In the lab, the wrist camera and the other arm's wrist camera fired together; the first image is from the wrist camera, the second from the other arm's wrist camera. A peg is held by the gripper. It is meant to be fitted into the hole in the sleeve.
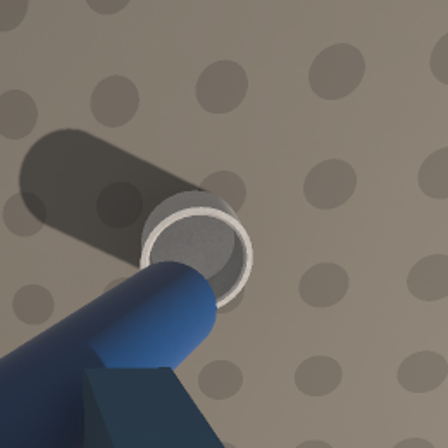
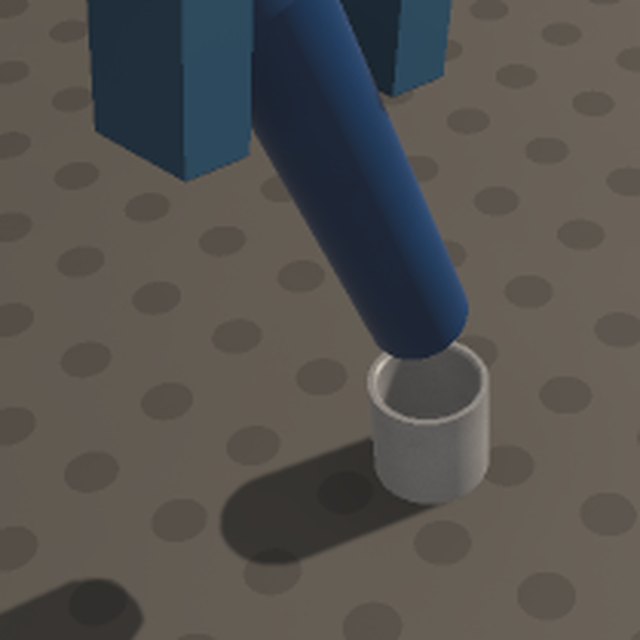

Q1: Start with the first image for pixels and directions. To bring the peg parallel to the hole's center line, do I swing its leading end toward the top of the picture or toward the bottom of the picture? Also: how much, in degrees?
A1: down, 1°
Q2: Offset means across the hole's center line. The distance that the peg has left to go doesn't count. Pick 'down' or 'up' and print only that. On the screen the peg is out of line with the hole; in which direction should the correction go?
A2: up
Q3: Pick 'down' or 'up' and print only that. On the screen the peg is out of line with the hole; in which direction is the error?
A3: down
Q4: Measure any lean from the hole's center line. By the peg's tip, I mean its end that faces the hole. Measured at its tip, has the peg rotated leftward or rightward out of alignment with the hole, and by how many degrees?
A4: Rightward, 20°
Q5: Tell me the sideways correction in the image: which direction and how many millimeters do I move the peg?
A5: Right, 5.6 mm
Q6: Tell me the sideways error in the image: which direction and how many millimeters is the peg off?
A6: Left, 5.6 mm
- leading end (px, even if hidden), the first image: (172, 305)
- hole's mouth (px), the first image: (195, 262)
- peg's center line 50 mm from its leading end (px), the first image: (71, 385)
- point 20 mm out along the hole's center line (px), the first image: (200, 283)
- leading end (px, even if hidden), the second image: (420, 319)
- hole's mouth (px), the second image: (428, 379)
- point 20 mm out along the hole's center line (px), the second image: (424, 310)
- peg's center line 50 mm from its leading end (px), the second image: (344, 167)
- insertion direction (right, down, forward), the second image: [0.02, 0.63, 0.77]
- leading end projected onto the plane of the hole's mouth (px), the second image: (424, 403)
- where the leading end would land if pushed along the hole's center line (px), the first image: (169, 277)
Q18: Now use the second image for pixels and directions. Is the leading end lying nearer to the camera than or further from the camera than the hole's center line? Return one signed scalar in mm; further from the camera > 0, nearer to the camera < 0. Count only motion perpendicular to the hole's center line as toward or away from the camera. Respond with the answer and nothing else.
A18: -6.9
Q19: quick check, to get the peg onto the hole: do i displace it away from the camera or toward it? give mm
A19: away from the camera, 6.9 mm
